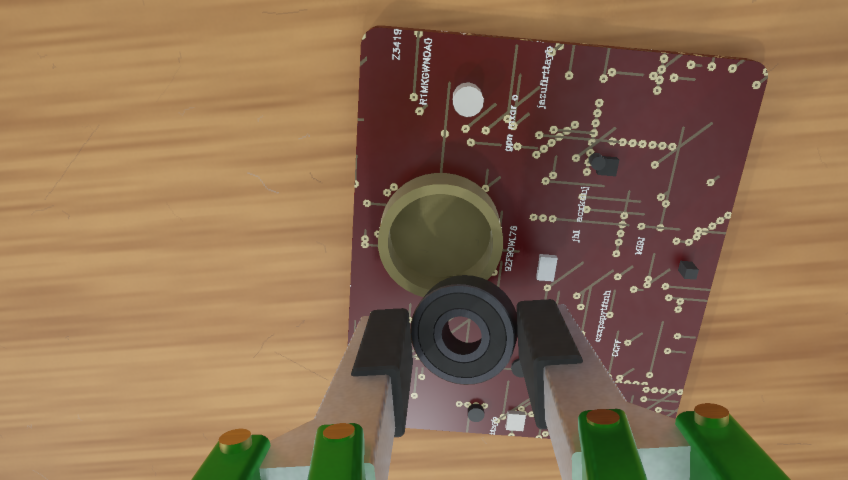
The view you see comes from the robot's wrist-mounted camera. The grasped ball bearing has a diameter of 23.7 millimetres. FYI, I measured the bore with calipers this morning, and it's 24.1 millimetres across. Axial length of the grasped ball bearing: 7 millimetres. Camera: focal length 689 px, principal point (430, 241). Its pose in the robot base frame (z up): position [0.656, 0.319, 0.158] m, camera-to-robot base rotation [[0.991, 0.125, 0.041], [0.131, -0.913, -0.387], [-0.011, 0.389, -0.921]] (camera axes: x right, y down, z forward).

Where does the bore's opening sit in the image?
(440, 243)

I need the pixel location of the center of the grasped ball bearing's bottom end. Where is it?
(467, 324)

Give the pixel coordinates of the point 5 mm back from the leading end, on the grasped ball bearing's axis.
(463, 331)

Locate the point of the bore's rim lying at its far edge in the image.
(442, 290)

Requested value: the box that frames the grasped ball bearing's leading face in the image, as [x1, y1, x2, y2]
[418, 275, 518, 371]

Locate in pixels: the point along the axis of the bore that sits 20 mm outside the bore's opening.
(440, 282)

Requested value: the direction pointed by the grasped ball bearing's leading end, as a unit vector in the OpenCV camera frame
[0.23, -0.23, 0.94]

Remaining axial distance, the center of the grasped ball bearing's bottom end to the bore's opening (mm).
5 mm

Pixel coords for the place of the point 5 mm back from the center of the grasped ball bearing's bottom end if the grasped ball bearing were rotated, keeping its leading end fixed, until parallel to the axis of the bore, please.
(468, 335)

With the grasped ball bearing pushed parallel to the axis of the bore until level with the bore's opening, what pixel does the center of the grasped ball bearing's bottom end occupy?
(466, 313)

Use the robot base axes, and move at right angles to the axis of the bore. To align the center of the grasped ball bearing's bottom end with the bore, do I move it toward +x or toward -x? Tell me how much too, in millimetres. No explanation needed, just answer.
-x, 9 mm

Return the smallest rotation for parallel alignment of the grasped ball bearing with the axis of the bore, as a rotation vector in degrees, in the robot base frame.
[7, 14, 0]

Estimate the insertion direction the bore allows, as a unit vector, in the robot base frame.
[0.00, 0.00, -1.00]

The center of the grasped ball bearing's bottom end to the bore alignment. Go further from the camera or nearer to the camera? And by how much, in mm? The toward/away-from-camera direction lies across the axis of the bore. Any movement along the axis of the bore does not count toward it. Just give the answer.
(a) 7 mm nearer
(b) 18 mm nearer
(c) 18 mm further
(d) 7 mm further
b

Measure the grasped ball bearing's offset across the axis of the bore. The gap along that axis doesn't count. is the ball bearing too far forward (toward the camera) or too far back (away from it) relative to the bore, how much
too far back, 18 mm

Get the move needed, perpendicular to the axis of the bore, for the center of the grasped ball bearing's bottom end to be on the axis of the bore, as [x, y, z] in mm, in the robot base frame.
[-8.7, 17.0, 0.0]

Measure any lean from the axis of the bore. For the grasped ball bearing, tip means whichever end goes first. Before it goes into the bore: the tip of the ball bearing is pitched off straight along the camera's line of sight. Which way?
Away from the lens

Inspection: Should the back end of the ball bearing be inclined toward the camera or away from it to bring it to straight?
The back end should be inclined 10° away from the camera.
